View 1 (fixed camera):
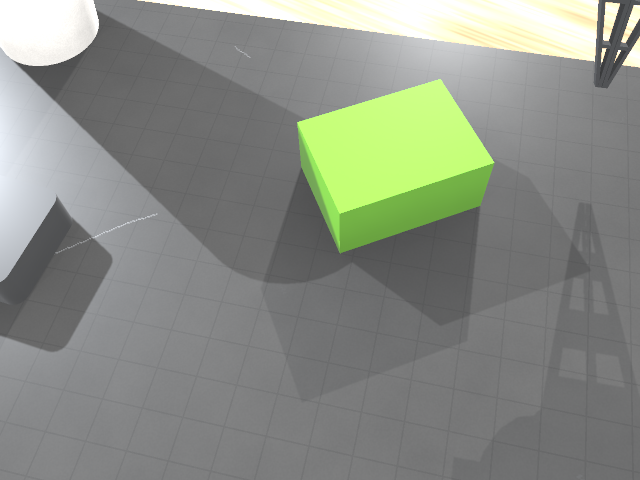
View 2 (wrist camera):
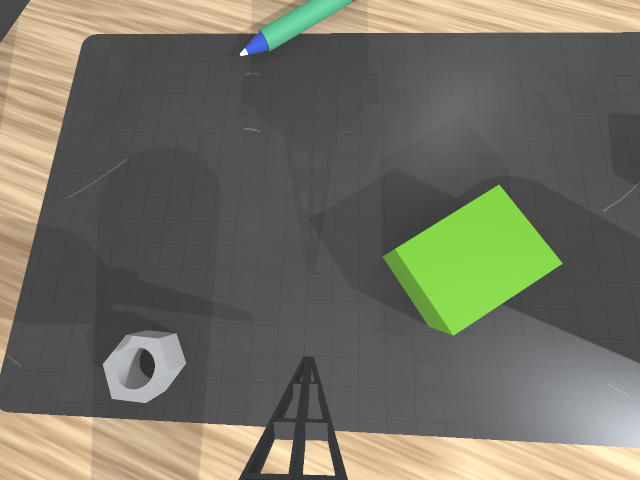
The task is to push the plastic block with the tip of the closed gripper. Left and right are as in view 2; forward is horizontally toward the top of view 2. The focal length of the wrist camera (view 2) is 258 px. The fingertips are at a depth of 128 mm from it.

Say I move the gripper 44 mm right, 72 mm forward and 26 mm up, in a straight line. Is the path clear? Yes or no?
Yes

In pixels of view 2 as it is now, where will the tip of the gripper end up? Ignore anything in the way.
[403, 203]

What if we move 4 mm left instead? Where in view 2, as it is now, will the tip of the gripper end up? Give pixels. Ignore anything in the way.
[300, 360]

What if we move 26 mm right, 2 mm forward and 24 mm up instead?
[368, 372]
